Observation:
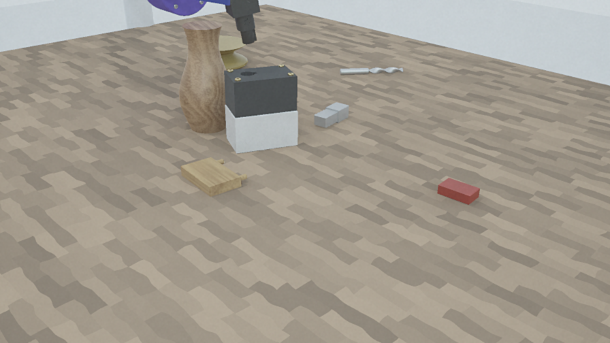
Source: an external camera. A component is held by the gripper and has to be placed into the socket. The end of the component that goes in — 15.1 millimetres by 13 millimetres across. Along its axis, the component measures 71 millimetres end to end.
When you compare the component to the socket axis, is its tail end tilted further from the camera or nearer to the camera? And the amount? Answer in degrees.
3° nearer
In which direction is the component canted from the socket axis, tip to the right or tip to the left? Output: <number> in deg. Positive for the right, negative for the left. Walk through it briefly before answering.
Tip at [248, 42]
30 mm back along its center line: [243, 13]
If it were straight, that would be at [247, 13]
The difference has a component of 4.5 px to the left
At about 0.99 px/mm, that's 4.5 / 0.99 = 4.5 mm
Its tail end leans asin(4.5 / 30) = 9° that way, so its tip points to the right
=> 9
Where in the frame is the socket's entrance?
[247, 73]
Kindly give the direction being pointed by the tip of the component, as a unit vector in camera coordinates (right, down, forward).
[0.13, 0.85, 0.51]
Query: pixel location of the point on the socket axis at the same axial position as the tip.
[246, 44]
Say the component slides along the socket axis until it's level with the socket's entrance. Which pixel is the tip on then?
[249, 70]
